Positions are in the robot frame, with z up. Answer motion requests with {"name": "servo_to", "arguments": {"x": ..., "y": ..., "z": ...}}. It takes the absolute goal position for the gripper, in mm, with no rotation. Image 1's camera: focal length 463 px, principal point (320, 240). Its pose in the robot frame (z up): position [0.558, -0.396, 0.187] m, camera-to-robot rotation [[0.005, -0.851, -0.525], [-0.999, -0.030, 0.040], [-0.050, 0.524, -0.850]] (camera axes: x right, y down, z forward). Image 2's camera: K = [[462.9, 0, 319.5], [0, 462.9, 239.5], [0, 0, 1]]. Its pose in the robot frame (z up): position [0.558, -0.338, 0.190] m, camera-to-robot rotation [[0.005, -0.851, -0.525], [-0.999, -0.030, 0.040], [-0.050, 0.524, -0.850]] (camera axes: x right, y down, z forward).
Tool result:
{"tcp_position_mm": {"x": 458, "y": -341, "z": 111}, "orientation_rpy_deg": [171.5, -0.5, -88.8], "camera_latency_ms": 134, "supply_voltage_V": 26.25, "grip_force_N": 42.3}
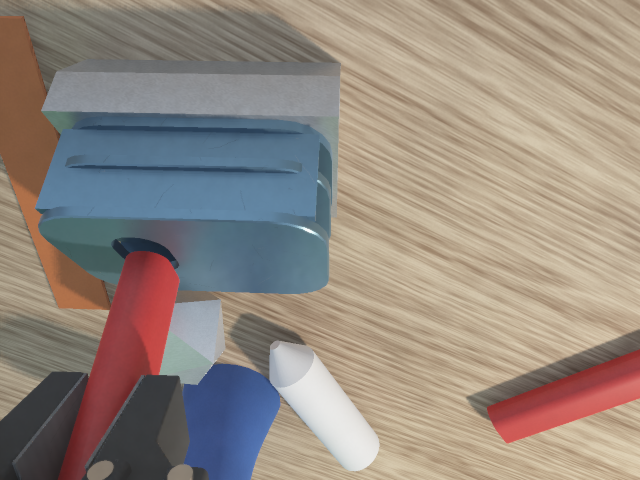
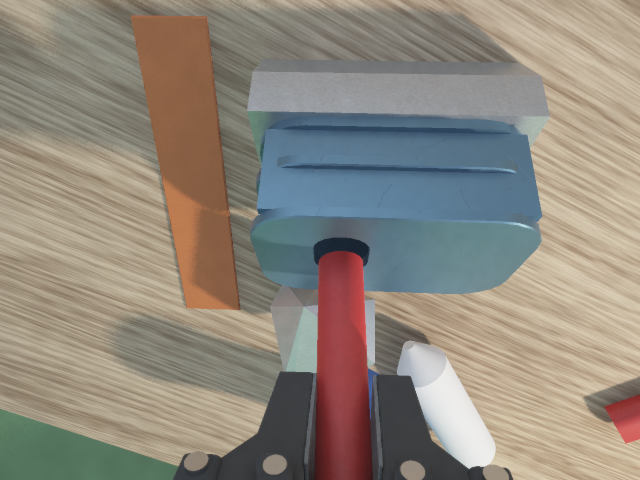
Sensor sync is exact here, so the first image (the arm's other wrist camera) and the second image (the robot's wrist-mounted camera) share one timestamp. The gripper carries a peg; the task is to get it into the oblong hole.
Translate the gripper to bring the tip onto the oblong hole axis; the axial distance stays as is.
{"name": "servo_to", "arguments": {"x": 464, "y": -341, "z": 115}}
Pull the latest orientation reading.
[171.5, -0.5, -88.8]
